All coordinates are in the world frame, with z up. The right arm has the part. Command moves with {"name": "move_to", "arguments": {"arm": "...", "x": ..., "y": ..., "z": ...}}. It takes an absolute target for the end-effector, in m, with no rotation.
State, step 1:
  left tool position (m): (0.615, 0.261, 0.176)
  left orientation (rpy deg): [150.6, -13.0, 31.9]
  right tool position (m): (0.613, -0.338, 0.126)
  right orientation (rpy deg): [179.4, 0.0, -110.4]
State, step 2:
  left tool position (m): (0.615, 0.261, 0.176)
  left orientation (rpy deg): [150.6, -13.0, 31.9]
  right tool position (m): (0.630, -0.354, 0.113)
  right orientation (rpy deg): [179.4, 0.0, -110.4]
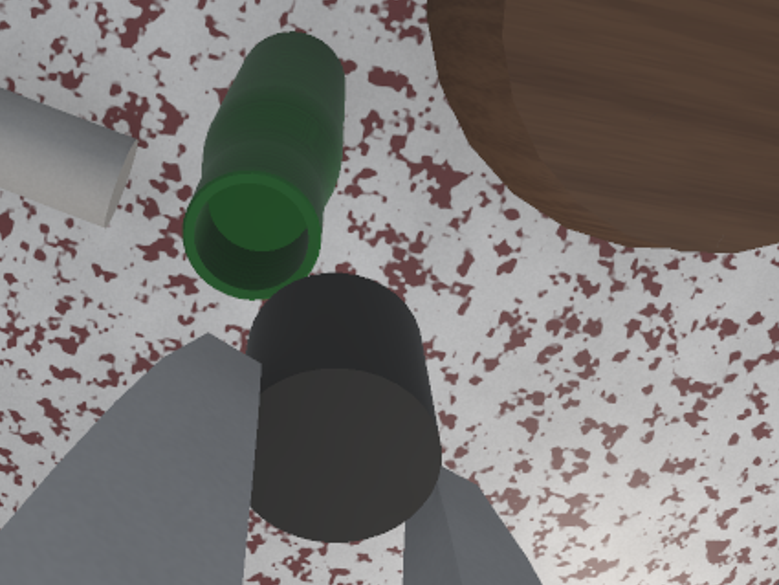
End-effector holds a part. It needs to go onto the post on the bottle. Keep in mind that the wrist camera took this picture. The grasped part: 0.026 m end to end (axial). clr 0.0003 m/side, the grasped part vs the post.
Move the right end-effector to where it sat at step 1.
{"name": "move_to", "arguments": {"arm": "right", "x": 0.613, "y": -0.338, "z": 0.126}}
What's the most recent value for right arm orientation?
[179.4, 0.0, -110.4]
